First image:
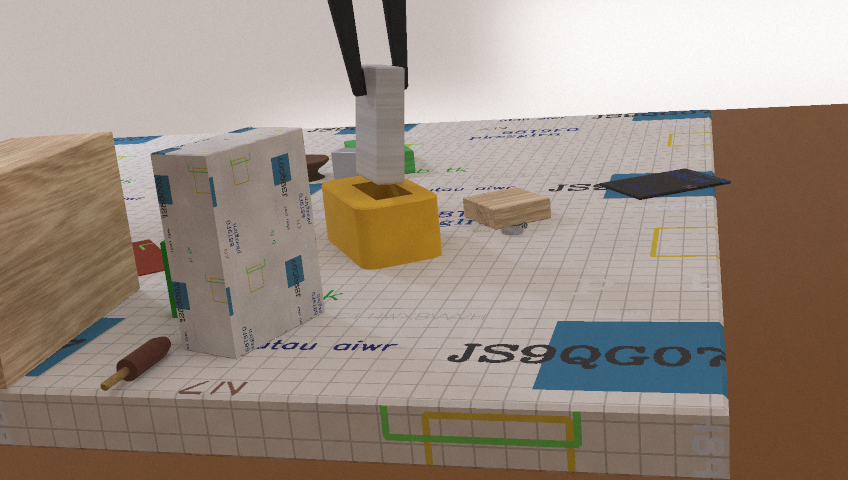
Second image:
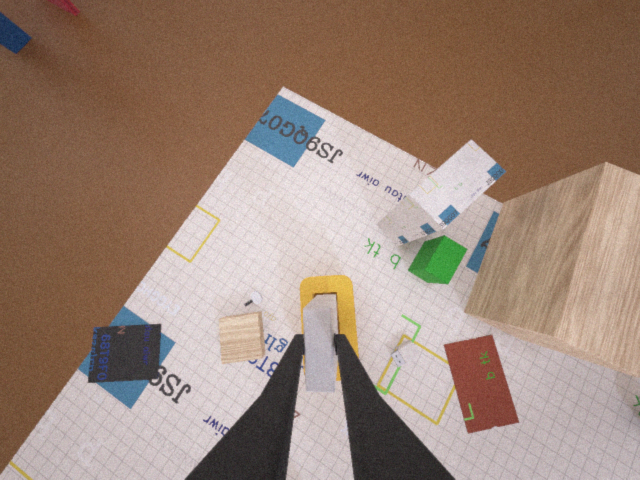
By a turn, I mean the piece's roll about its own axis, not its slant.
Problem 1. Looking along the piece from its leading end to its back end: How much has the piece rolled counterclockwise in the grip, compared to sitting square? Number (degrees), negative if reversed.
-3
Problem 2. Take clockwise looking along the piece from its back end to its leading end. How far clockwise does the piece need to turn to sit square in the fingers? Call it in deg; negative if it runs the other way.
3
